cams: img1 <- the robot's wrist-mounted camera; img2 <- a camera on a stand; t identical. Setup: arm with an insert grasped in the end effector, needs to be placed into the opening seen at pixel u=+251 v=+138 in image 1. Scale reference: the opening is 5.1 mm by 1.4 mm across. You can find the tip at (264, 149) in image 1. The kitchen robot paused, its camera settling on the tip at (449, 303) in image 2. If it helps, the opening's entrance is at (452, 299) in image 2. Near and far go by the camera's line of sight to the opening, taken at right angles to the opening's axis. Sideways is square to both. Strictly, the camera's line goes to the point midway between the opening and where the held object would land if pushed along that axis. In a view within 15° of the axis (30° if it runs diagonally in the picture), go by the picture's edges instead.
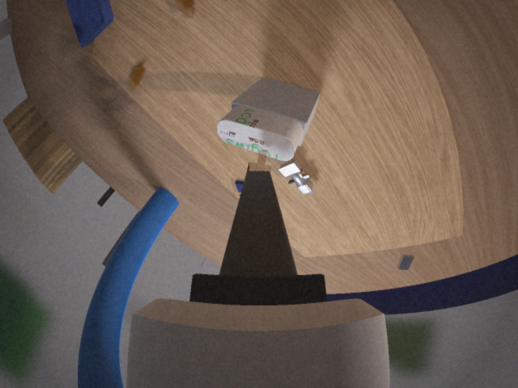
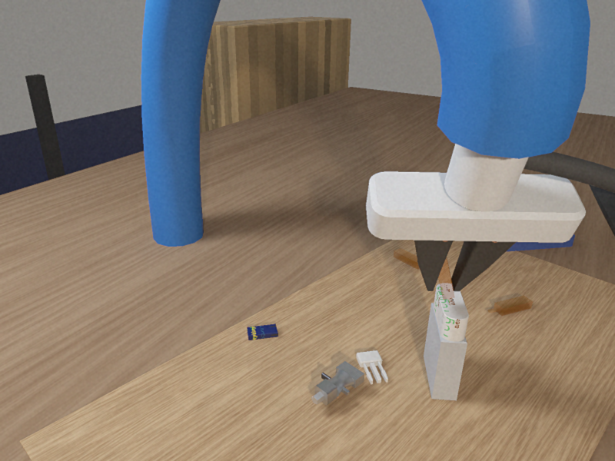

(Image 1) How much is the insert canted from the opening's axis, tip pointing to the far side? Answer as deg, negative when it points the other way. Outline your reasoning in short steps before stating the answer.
Tip at (264, 149)
10 mm back along its center line: (261, 162)
If it were straight, that would be at (258, 158)
The difference has a component of 2.2 px to the far side
At about 1.1 px/mm, that's 2.2 / 1.1 = 2.0 mm
Its tail end leans asin(2.0 / 10) = 12° that way, so its tip points to the near side
Answer: -12
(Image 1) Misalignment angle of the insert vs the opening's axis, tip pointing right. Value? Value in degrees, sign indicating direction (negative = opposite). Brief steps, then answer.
Tip at (264, 149)
10 mm back along its center line: (261, 162)
If it were straight, that would be at (258, 158)
The difference has a component of 4.8 px right
At about 1.6 px/mm, that's 4.8 / 1.6 = 3.0 mm
Its tail end leans asin(3.0 / 10) = 17° that way, so its tip points left
Answer: -17
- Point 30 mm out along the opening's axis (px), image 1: (229, 168)
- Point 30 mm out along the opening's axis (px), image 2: (457, 269)
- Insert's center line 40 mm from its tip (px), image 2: (442, 269)
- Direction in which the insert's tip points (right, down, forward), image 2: [0.30, 0.77, 0.56]
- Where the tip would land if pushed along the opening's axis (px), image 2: (449, 305)
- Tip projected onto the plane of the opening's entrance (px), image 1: (265, 147)
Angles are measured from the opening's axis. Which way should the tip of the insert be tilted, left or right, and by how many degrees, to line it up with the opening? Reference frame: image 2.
Left, 14 degrees
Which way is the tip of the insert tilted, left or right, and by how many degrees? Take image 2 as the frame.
Right, 14 degrees
